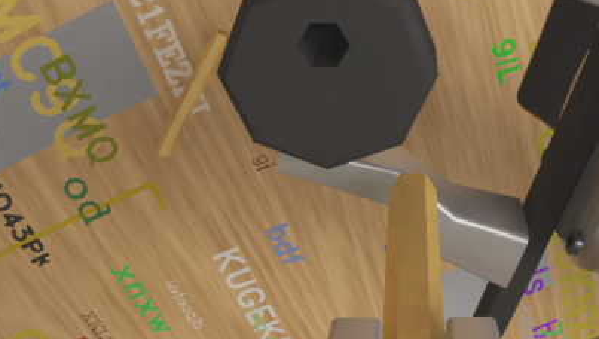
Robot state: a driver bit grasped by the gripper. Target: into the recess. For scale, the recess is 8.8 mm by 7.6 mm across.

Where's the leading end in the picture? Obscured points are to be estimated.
(412, 189)

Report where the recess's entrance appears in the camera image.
(323, 45)

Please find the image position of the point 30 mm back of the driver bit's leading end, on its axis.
(413, 296)

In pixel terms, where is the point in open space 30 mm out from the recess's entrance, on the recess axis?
(295, 124)

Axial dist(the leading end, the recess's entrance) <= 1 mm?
Yes

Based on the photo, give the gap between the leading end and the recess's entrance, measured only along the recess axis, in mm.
0 mm

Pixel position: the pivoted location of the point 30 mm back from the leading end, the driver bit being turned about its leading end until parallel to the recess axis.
(413, 296)

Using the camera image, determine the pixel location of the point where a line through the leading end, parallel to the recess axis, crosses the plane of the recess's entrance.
(412, 188)

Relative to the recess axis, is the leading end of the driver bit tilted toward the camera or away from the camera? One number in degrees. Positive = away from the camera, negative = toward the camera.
0

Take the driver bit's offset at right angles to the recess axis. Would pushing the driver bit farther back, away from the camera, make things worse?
Yes

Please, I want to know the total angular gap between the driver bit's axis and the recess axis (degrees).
0°
